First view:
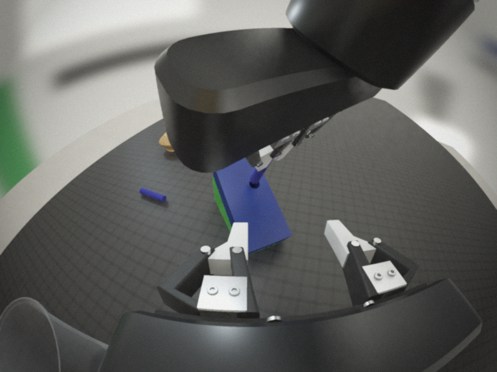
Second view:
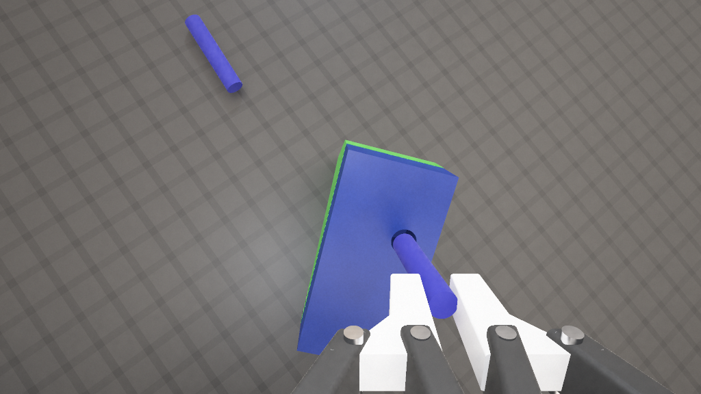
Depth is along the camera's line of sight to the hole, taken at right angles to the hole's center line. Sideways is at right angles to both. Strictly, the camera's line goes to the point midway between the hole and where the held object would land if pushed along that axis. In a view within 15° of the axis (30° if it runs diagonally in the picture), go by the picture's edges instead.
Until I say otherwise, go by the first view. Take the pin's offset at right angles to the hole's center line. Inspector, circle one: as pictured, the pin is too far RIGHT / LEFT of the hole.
Left

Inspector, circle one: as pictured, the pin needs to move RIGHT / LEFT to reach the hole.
Right

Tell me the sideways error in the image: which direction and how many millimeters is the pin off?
Left, 1.9 mm

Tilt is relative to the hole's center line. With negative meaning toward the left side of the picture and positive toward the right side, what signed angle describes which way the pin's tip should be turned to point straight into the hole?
+4.1°

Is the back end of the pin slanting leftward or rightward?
It slants rightward.

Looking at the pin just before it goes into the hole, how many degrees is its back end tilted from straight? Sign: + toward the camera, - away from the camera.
-2.6°

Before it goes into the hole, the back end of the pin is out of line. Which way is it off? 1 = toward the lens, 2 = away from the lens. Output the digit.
2
